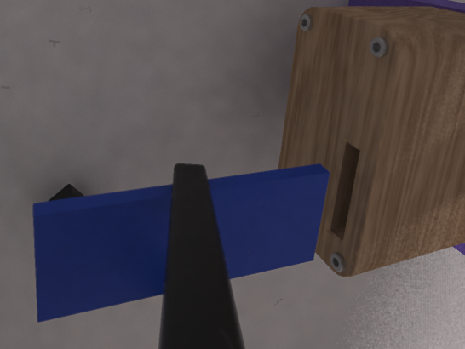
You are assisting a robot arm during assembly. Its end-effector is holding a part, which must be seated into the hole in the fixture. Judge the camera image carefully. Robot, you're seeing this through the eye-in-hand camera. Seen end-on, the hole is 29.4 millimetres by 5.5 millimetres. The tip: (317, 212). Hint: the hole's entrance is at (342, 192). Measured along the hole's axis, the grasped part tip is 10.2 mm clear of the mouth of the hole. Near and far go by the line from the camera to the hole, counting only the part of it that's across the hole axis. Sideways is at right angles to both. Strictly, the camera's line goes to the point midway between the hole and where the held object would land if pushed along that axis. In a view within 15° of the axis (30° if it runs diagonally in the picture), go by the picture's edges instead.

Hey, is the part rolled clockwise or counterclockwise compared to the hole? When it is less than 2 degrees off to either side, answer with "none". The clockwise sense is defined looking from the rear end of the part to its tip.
none
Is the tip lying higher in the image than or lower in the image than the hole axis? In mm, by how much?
Lower, 4 mm
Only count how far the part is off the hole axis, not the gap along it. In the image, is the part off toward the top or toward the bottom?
Bottom
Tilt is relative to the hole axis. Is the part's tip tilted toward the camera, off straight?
Yes.
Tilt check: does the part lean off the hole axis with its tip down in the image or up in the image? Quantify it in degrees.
Down, 2 degrees
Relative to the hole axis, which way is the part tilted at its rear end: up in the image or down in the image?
Up
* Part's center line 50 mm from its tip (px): (139, 245)
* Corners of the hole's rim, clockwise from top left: (344, 142), (358, 151), (340, 242), (328, 230)
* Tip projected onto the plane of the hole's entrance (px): (346, 206)
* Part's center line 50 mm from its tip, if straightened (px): (142, 251)
